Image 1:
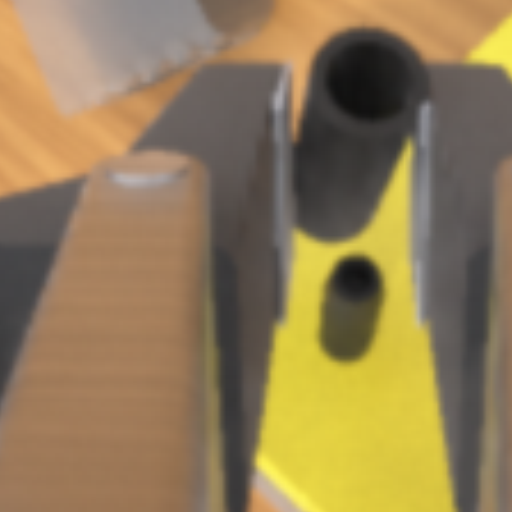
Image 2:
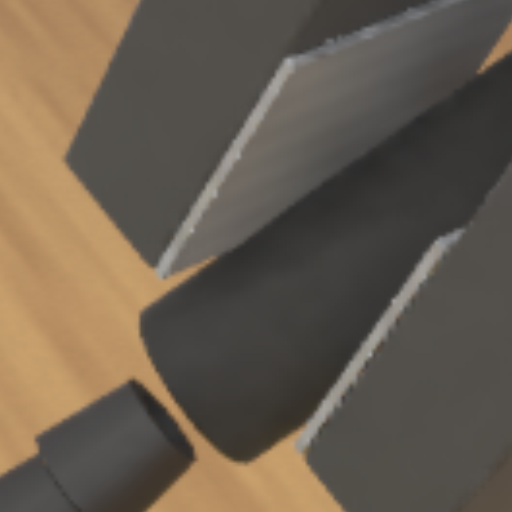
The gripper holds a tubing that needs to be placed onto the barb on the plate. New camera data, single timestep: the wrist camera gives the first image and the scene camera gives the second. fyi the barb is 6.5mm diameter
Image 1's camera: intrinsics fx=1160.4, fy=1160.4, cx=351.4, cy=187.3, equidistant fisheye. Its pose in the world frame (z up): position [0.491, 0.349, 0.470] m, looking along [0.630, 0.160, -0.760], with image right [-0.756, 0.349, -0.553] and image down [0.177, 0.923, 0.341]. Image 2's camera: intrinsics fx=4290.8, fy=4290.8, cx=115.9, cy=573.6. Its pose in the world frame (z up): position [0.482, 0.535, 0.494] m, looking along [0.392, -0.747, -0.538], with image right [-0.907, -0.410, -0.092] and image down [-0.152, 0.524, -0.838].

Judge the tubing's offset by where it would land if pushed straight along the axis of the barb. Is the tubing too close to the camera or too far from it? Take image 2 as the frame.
Too far
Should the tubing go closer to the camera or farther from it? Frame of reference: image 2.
Closer
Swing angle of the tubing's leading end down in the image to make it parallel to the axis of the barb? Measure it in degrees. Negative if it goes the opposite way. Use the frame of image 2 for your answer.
4
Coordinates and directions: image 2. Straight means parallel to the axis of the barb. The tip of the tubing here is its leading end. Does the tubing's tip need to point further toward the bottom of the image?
Yes
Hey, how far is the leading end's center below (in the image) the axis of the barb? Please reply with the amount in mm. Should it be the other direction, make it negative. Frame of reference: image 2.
-0.3
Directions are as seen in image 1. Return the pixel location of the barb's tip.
[356, 277]
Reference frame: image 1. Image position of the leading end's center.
[330, 199]
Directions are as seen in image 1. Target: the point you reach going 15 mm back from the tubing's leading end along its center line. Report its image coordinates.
[349, 142]
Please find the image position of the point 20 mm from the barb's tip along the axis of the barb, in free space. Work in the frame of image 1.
[369, 203]
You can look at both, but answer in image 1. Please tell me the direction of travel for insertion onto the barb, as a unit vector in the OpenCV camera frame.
[-0.05, 0.37, 0.93]
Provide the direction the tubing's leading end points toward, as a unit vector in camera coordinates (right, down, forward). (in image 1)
[-0.13, 0.34, 0.93]
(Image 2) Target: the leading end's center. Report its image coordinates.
[191, 389]
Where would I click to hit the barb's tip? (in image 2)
[163, 419]
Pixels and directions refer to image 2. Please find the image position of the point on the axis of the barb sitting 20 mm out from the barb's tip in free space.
[488, 161]
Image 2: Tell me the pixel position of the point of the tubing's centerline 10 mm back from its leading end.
[352, 277]
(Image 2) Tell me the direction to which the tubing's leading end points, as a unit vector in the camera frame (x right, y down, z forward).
[-0.80, 0.54, 0.26]
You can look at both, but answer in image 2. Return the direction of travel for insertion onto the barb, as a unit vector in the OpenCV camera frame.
[-0.77, 0.61, 0.21]
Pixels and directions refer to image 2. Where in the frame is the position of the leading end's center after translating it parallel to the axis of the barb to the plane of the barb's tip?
[183, 396]
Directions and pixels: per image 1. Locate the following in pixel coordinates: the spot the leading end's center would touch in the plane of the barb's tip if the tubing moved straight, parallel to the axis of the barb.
[330, 201]
